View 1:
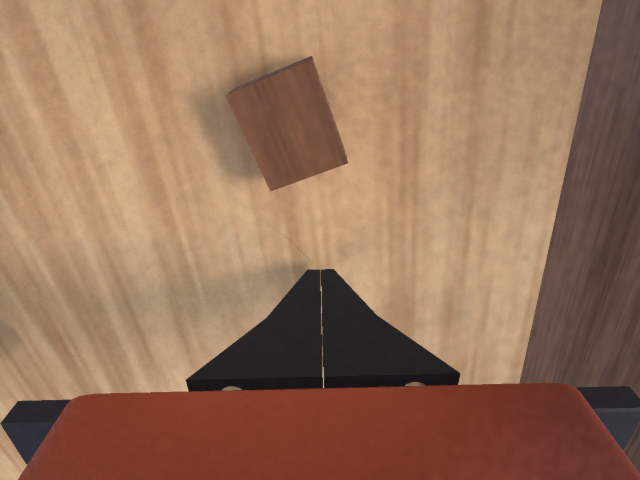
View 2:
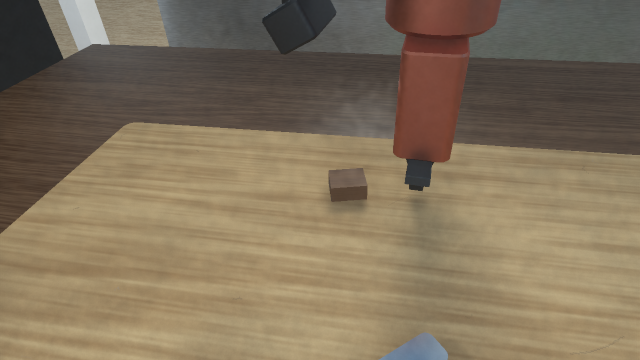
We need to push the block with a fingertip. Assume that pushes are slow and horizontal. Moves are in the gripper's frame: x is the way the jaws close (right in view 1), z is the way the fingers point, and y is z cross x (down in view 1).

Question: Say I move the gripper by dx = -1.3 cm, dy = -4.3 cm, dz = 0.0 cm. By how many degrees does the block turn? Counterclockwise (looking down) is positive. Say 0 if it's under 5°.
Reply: -26
